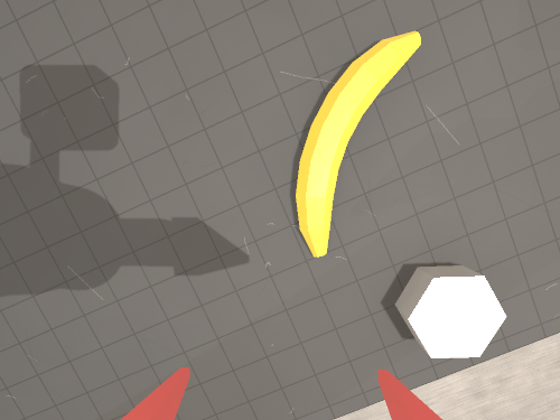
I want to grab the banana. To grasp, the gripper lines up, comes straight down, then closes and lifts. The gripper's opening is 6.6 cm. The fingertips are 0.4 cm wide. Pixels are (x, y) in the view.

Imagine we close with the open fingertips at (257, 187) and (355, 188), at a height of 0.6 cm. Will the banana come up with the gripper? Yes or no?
Yes
